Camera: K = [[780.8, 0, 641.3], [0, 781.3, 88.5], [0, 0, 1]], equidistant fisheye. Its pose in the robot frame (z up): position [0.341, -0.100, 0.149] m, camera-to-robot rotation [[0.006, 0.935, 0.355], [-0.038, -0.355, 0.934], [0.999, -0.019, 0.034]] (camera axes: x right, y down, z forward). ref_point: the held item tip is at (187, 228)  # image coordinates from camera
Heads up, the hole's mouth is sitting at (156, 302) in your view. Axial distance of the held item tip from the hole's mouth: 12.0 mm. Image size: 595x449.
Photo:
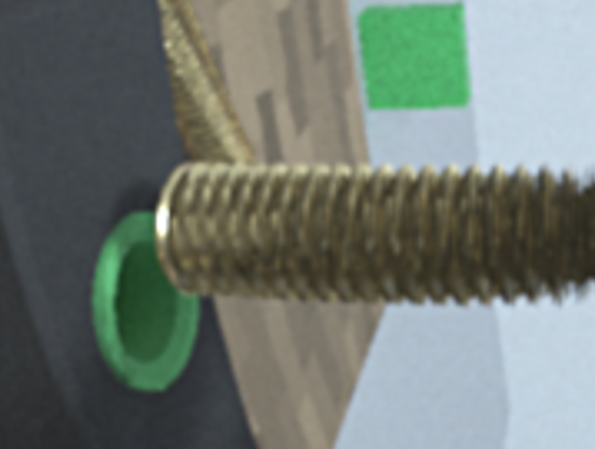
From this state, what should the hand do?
Move the held item 12.0 mm down in the image and 9.7 mm away from the camera. Then slide it straight in.
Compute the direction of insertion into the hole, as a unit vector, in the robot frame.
[0.00, 0.00, -1.00]
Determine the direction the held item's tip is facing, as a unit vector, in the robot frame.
[0.00, 0.00, -1.00]
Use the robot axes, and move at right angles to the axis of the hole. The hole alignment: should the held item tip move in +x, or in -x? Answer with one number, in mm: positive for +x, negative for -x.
15.3
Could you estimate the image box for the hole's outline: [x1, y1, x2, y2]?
[121, 239, 186, 364]
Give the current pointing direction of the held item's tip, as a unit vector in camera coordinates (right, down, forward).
[-1.00, 0.02, -0.03]
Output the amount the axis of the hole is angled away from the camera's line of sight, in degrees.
56 degrees
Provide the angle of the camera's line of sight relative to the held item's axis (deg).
59 degrees
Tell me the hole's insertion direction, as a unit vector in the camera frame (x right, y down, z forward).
[-1.00, 0.02, -0.03]
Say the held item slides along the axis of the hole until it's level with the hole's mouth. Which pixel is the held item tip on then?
(125, 224)
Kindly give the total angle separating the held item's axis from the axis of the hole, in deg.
0 degrees
